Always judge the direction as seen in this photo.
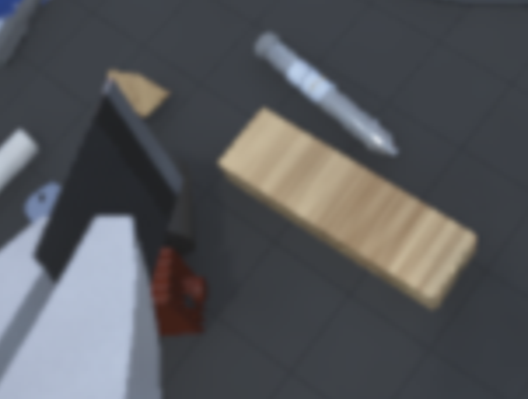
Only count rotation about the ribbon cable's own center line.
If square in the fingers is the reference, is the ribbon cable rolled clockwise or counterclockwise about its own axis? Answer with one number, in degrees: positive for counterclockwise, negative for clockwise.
17
